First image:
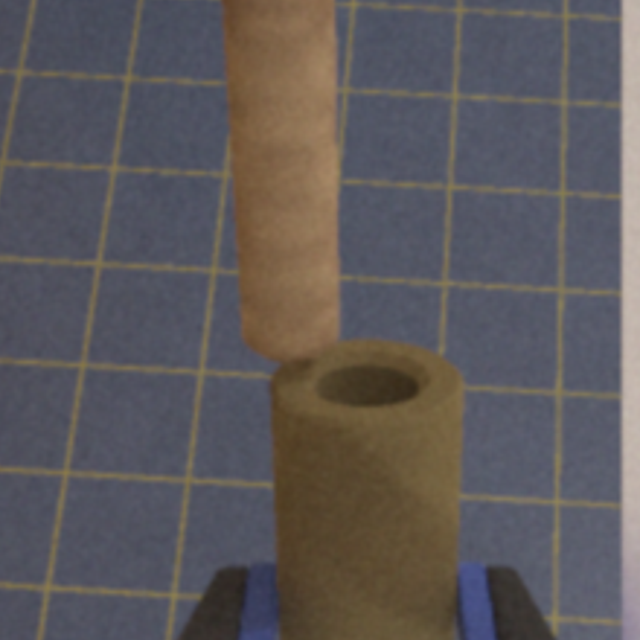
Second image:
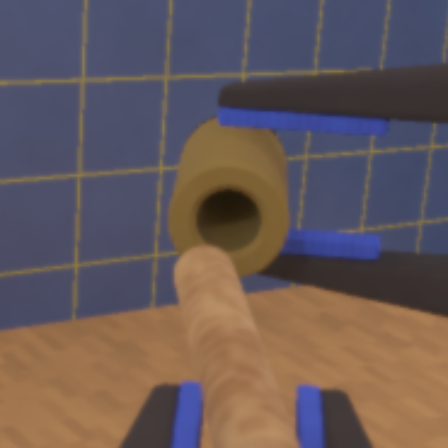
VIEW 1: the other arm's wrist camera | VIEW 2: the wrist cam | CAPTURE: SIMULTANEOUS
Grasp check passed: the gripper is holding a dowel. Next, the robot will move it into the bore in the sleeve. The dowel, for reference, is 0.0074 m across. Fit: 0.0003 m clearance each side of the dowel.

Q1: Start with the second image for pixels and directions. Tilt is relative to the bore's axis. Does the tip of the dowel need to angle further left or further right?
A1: Further right

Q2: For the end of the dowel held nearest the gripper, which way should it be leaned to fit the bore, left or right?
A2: left

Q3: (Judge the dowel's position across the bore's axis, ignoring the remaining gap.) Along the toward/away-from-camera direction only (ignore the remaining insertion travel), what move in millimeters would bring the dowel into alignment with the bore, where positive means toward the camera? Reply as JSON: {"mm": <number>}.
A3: {"mm": 6.1}

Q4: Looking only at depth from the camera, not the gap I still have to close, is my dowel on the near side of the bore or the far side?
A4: It's on the far side.

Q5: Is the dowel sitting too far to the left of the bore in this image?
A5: Yes

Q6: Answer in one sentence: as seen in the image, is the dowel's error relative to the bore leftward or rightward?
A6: Its error is leftward.

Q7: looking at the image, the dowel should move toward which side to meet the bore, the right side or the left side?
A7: the right side
